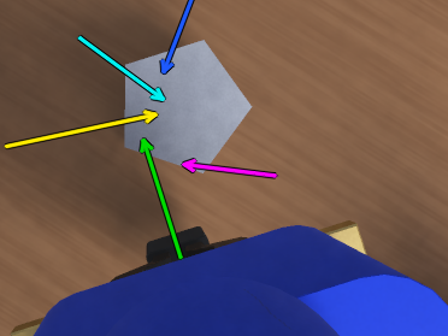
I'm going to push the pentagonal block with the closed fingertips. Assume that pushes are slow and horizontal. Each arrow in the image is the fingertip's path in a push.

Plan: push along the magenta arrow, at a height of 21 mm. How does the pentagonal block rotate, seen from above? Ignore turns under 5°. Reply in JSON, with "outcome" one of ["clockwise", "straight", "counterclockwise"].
{"outcome": "clockwise"}
